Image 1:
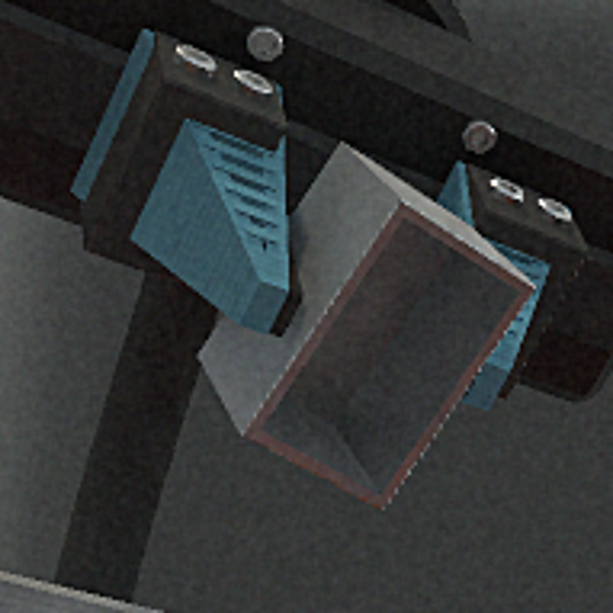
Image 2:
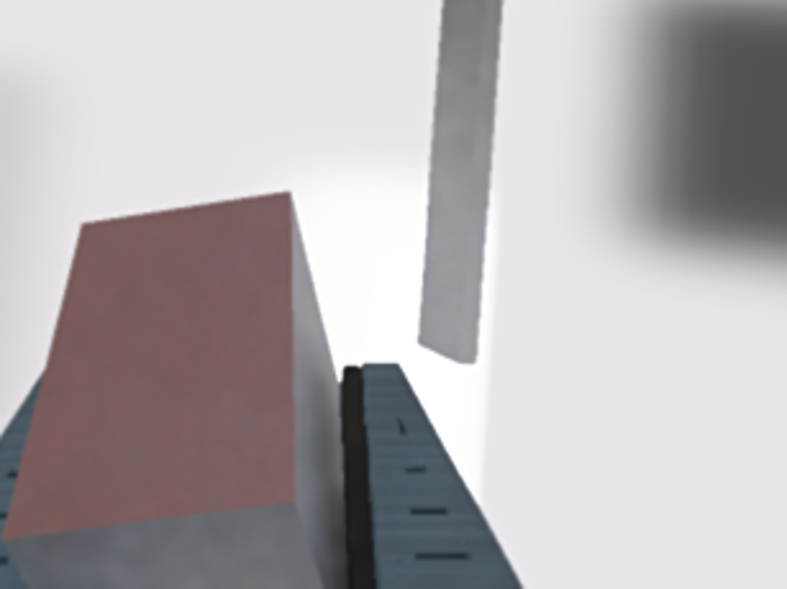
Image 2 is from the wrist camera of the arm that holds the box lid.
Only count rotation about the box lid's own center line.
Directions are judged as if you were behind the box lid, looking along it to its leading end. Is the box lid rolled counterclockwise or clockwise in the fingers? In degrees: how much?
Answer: Counterclockwise, 11 degrees
